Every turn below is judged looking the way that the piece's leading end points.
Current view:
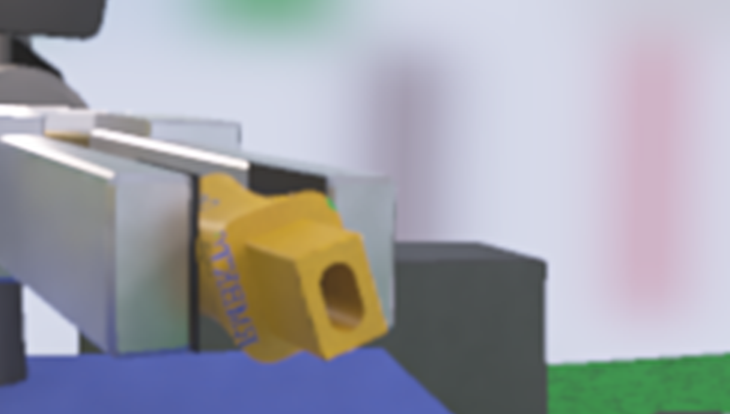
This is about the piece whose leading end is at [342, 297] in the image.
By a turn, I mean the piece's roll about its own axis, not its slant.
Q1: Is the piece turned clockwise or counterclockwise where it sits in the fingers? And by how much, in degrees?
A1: 19 deg clockwise
